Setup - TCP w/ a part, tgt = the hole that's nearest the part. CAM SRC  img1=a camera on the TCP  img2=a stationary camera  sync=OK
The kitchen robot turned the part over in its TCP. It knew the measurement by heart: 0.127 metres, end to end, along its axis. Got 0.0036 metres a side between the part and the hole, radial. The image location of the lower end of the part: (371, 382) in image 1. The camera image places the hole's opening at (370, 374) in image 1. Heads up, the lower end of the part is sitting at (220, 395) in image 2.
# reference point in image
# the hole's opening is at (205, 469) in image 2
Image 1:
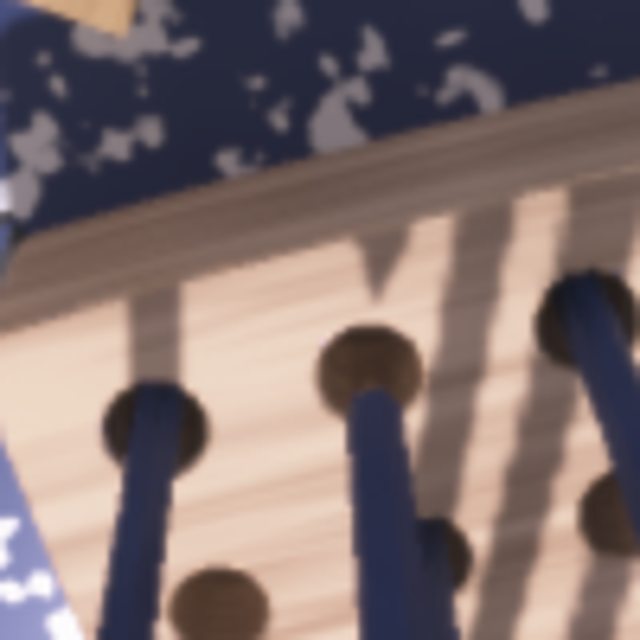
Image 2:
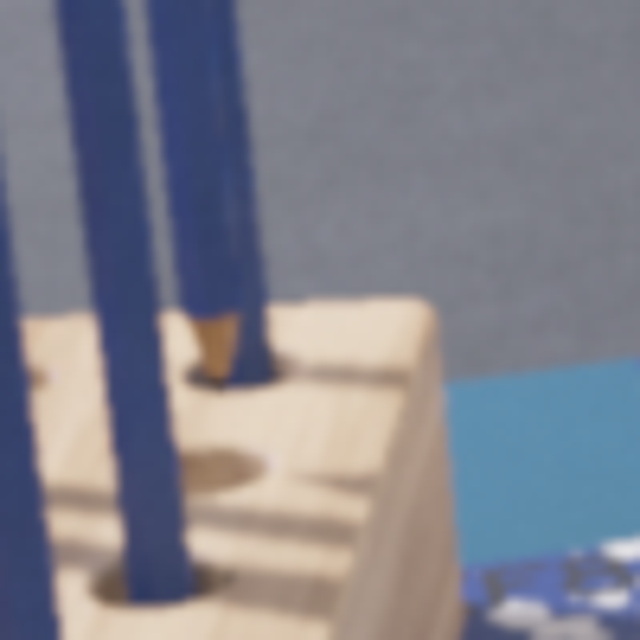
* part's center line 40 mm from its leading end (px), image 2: (181, 42)
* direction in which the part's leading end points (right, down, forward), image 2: [0.12, 0.90, 0.41]
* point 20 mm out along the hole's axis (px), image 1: (376, 438)
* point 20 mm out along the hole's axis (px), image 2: (185, 298)
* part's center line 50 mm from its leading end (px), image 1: (389, 572)
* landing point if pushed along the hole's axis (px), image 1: (368, 356)
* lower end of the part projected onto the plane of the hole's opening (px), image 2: (228, 469)
